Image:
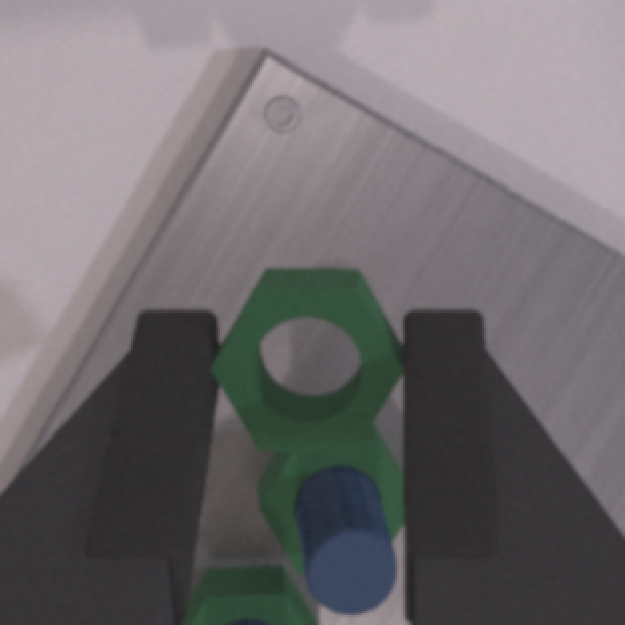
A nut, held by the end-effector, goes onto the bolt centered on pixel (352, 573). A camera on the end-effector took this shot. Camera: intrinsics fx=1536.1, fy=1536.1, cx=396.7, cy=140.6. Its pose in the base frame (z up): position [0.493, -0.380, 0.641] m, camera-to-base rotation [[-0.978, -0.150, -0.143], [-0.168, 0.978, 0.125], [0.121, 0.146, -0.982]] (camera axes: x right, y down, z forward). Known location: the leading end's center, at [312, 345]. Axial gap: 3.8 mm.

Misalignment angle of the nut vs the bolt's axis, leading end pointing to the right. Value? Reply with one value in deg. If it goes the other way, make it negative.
7

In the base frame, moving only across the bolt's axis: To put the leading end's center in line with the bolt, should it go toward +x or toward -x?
-x

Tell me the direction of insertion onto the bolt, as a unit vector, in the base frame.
[0.00, 0.00, -1.00]

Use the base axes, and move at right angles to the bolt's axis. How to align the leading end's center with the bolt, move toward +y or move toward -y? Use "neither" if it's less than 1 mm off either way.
+y

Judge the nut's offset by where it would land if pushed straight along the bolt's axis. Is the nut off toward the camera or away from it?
toward

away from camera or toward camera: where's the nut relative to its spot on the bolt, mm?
toward camera, 26.4 mm

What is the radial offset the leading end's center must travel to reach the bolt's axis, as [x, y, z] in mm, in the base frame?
[-8.6, 25.0, 0.0]
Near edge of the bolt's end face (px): [343, 531]
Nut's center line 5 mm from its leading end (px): [309, 359]
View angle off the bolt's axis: 25°
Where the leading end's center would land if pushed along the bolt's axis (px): [309, 335]
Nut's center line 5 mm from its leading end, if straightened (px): [315, 359]
